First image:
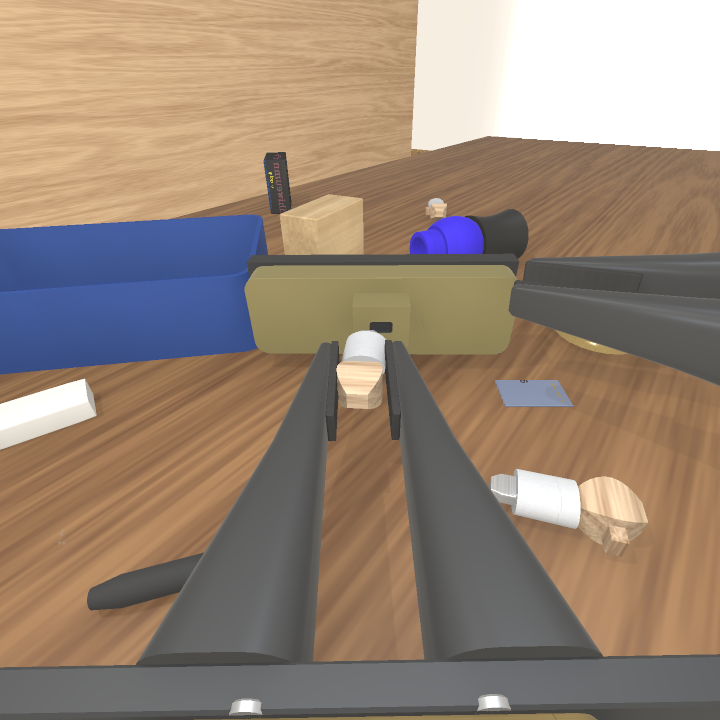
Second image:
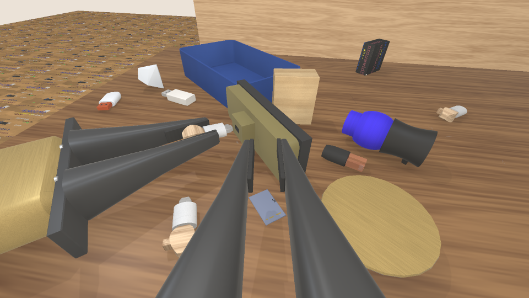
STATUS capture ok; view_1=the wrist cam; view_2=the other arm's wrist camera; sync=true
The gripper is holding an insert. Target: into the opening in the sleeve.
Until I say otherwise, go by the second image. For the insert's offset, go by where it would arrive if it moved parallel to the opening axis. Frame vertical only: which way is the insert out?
Toward the top
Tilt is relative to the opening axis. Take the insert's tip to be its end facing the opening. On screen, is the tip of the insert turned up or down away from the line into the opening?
down
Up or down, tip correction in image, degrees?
Up 3°
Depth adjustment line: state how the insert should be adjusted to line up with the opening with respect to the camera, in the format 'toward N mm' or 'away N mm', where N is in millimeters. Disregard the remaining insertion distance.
toward 4.7 mm
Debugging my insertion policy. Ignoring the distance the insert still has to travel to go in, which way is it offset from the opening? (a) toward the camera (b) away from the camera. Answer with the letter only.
b
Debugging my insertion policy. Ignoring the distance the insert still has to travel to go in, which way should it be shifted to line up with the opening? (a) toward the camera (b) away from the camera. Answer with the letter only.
a
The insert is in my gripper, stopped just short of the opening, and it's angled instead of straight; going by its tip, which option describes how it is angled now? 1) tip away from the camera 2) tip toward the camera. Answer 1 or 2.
2
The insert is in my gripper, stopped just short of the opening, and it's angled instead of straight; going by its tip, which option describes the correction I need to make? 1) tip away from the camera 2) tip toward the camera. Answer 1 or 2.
1
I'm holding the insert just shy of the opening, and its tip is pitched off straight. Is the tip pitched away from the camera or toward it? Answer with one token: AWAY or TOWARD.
TOWARD
